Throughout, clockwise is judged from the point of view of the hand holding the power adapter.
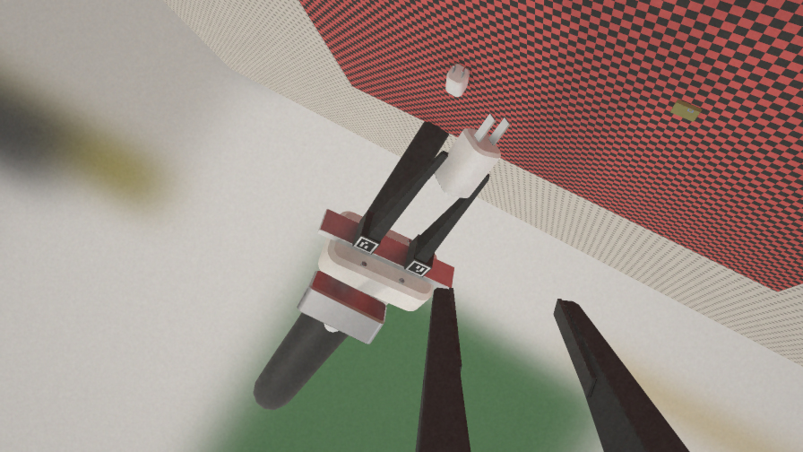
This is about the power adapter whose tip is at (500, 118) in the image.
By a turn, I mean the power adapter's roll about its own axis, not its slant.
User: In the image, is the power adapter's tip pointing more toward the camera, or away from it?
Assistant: toward
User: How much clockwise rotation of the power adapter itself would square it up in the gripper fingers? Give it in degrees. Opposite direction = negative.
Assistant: -28.3
